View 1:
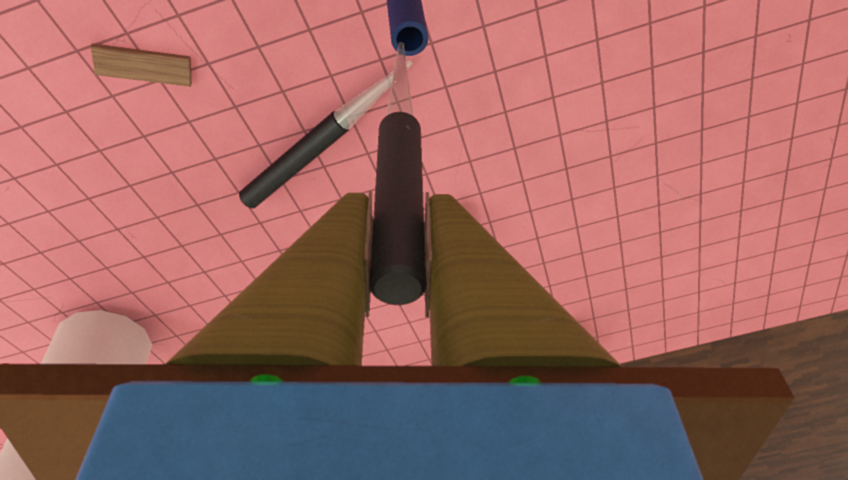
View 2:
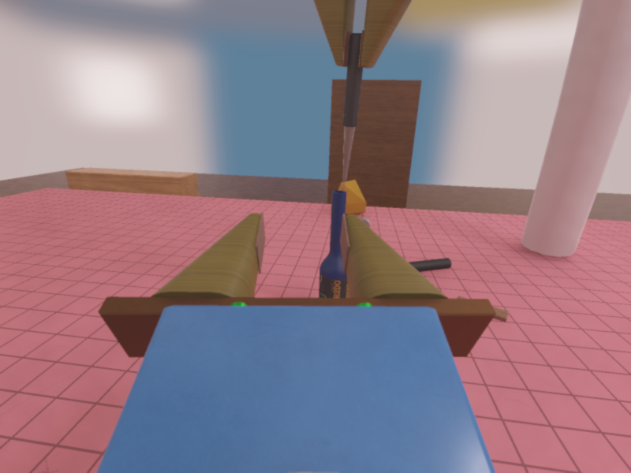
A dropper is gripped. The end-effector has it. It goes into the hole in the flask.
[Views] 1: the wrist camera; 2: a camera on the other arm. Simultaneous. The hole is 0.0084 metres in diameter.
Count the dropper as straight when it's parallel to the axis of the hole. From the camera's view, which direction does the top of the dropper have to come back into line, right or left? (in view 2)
Left
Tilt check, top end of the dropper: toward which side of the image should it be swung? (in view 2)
Left
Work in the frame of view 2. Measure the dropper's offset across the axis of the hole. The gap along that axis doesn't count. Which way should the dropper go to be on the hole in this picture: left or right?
left
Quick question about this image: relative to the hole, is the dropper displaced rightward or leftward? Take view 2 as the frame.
It's displaced rightward.
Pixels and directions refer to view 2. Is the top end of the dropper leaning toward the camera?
Yes
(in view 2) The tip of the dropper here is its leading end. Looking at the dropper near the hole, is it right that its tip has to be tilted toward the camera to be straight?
Yes
